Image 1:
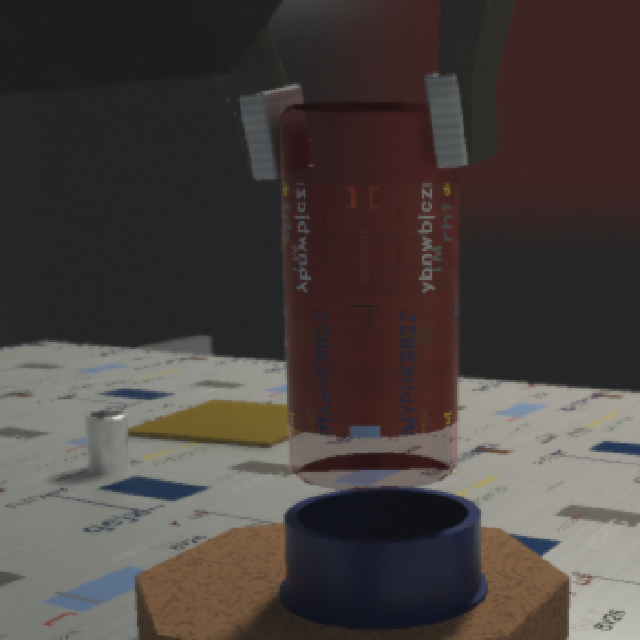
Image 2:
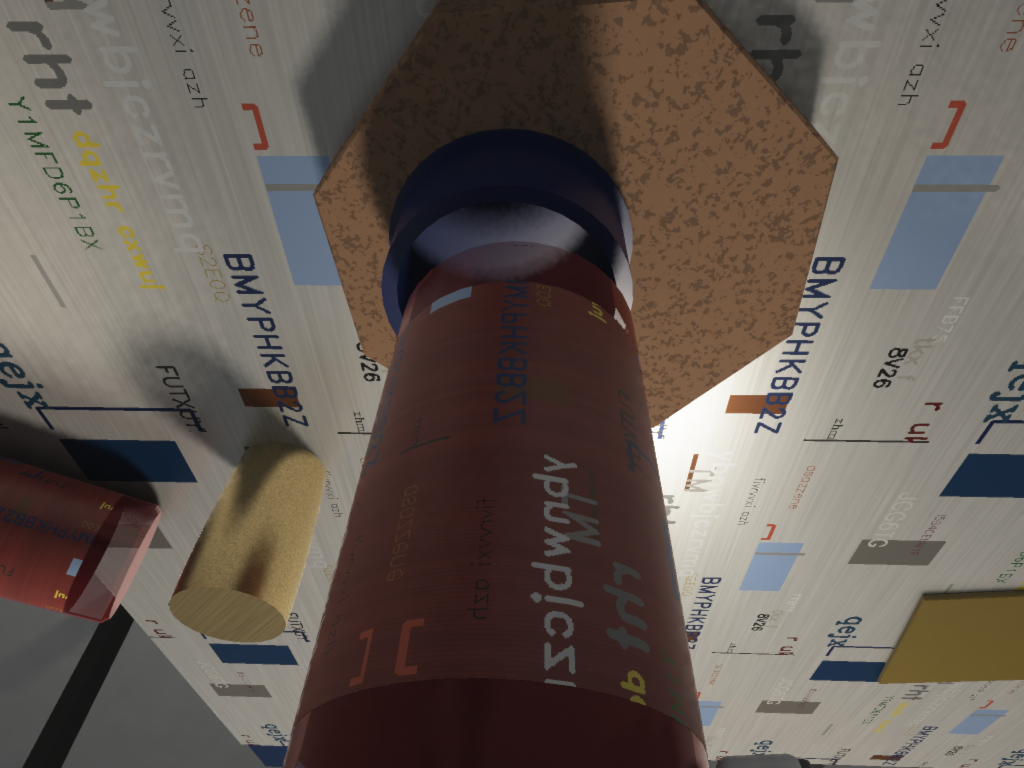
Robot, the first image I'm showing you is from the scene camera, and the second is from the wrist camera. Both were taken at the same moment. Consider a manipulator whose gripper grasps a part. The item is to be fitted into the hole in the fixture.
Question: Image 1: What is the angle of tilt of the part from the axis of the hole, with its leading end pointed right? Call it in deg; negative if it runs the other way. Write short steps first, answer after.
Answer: Leading end at [374, 470]
50 mm back along its center line: [371, 285]
If it were straight, that would be at [371, 285]
The difference has a component of 0.0 px right
At about 3.83 px/mm, that's 0.0 / 3.83 = 0.0 mm
Its rear end leans asin(0.0 / 50) = 0° that way
=> 0

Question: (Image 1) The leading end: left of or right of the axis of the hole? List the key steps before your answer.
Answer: Leading end at [374, 470], hole at [383, 512]
Gap along the axis ≈ 11.4 mm
Pushed straight in, it lands at [375, 511]
Its miss has a component of 8.1 px left
Scale that way ≈ 3.7 px/mm
Offset = 8.1 / 3.7 = 2.2 mm
=> left

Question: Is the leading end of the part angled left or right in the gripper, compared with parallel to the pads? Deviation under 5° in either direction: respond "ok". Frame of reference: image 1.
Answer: ok

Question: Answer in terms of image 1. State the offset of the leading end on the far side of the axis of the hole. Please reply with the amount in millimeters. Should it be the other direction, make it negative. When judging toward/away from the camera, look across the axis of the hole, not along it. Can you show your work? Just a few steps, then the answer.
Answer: Image 1: leading end at [374, 470], hole at [383, 512]
Image 2: leading end at [517, 337], hole at [506, 302]
Let g be the gap along the axis, d the offset away from image 1's camera, and s the offset to the right in image 1
s ≈ -2.2 mm
In image 1 it looks 11.3 mm out along the axis: 0.96 g + 0.29 d = 11.3
In image 2 it looks 2.7 mm across the axis (right is positive): 0.59 d - 0.81 s = 2.7
Solving: g = 11.3 mm, d = 1.6 mm
=> 1.6
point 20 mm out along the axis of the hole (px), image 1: [382, 440]
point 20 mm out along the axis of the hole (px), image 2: [502, 364]
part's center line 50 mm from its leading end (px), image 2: [507, 557]
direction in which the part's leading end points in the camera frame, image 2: [0.04, -0.68, 0.73]
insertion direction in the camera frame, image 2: [0.04, -0.68, 0.73]
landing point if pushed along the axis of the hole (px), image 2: [519, 303]
